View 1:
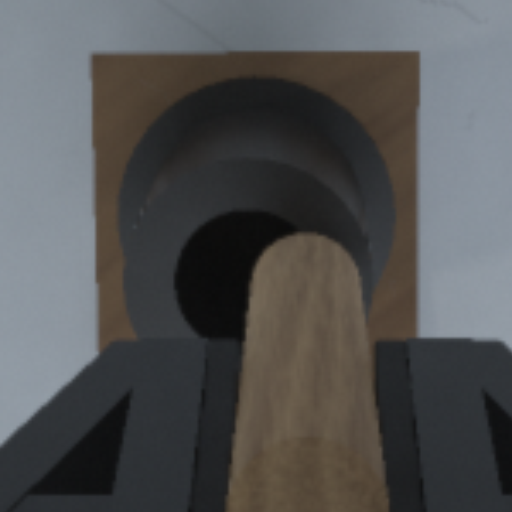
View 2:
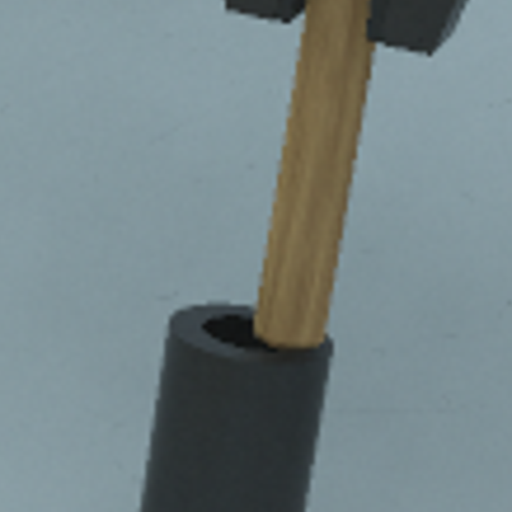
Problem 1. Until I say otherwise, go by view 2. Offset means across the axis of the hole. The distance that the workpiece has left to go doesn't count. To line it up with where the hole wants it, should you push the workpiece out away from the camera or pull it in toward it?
Push out
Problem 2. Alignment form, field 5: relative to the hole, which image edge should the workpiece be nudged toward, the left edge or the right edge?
Left edge
